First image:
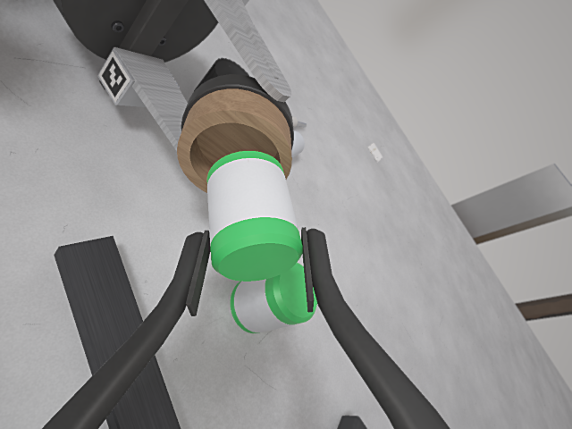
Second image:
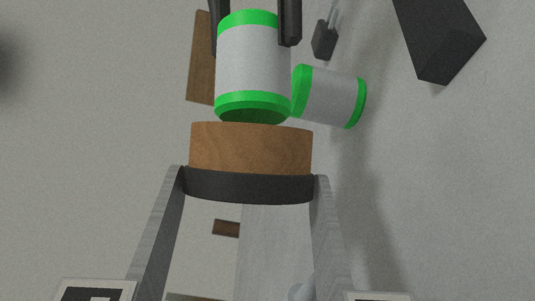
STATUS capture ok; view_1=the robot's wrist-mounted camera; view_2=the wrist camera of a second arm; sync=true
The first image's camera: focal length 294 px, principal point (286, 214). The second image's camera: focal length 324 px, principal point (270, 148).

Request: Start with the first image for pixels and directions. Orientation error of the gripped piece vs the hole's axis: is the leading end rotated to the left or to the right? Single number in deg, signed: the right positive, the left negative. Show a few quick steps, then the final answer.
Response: Leading end at (245, 176)
30 mm back along its center line: (256, 242)
If it were straight, that would be at (240, 238)
The difference has a component of 16.4 px to the right
At about 3.09 px/mm, that's 16.4 / 3.09 = 5.3 mm
Its tail end leans asin(5.3 / 30) = 10° that way, so its leading end points to the left
So: -10

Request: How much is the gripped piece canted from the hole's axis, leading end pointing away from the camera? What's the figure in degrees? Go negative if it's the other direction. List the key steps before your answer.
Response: Leading end at (245, 176)
30 mm back along its center line: (256, 242)
If it were straight, that would be at (240, 238)
The difference has a component of 3.4 px further from the camera
At about 1.81 px/mm, that's 3.4 / 1.81 = 1.9 mm
Its tail end leans asin(1.9 / 30) = 4° that way, so its leading end points nearer to the camera
So: -4

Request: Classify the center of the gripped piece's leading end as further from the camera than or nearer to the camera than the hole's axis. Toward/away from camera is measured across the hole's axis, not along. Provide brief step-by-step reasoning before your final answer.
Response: The first image: leading end at (245, 176), hole at (235, 162)
The second image: leading end at (252, 118), hole at (252, 128)
Let g be the gap along the axis, d the offset away from the first image's camera, and s the offset to the right in the first image
s ≈ 4.4 mm
In the first image it looks 4.6 mm out along the axis: 0.64 g + 0.77 d - 0.02 s = 4.6
In the second image it looks 3.8 mm out along the axis: 1.0 g - 0.04 d - 0.06 s = 3.8
Solving: g = 4.2 mm, d = 2.6 mm
So: further
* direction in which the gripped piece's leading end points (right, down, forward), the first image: [-0.19, -0.80, 0.57]
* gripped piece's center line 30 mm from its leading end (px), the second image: (254, 46)
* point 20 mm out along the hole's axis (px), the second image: (256, 74)
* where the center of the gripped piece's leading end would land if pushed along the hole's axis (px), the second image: (251, 129)
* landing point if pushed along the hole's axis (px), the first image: (246, 169)

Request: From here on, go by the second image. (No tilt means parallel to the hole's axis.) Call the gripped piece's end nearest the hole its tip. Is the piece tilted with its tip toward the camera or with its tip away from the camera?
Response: It's tilted 10° with its tip toward the camera.

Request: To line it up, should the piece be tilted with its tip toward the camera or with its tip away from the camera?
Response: Tilt it 10° with its tip away from the camera.
